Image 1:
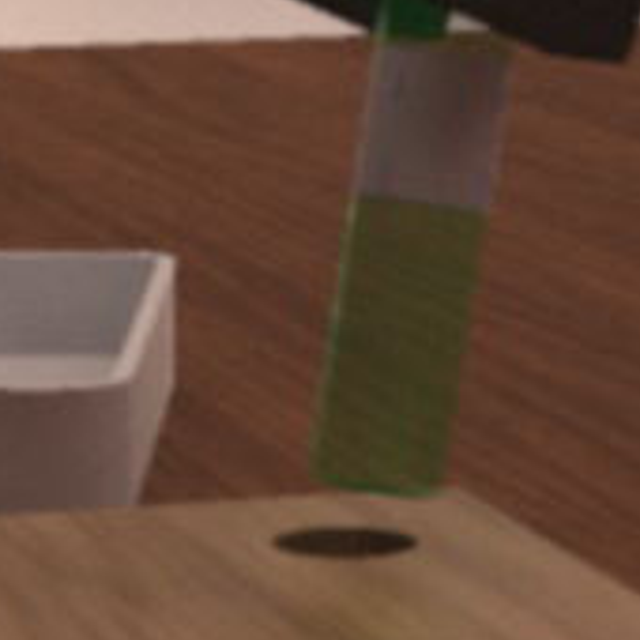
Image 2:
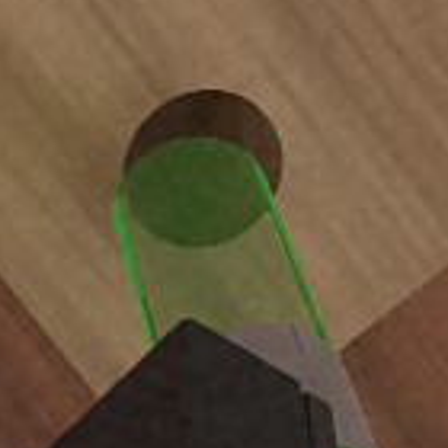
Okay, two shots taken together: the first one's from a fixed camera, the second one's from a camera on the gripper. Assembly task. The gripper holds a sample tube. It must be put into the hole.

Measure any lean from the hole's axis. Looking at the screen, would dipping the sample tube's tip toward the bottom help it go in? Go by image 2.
Yes

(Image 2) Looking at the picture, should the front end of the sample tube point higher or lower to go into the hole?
lower

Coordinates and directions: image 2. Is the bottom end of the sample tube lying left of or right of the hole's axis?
left

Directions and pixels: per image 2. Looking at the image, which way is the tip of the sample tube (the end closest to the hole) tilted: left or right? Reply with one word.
right
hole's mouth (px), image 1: (344, 542)
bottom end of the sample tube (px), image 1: (374, 489)
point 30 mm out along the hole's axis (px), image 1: (348, 208)
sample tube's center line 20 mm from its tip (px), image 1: (409, 266)
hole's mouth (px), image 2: (203, 169)
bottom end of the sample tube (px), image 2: (189, 198)
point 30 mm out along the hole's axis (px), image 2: (332, 320)
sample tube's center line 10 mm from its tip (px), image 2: (213, 270)
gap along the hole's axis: 5 mm
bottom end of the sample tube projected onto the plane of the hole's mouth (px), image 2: (171, 177)
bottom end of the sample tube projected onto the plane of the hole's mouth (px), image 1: (373, 543)

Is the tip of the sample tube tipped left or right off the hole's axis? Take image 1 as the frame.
left

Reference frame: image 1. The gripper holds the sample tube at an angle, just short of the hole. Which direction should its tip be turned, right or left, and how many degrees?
Right, 8 degrees
